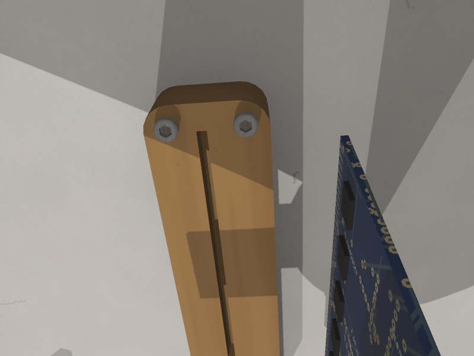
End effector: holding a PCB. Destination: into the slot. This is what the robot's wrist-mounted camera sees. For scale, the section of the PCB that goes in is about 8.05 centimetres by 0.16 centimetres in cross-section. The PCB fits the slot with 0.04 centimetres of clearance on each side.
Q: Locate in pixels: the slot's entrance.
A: [219, 266]

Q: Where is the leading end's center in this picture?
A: [333, 270]

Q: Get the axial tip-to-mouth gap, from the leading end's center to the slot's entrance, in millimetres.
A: 4.6 mm

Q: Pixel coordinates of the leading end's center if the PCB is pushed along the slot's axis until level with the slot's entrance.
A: [330, 258]

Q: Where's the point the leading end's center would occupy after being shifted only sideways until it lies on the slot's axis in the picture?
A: [218, 278]

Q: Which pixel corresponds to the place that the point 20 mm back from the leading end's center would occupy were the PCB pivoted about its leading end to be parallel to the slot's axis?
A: [350, 335]

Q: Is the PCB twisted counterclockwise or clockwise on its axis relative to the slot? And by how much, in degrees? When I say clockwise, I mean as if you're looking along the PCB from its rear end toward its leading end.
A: 0°

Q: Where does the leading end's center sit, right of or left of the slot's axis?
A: right

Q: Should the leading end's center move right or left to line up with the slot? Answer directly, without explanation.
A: left

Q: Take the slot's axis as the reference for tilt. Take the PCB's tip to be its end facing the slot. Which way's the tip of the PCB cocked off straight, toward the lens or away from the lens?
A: Toward

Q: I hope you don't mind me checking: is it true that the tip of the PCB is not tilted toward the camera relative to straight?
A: No
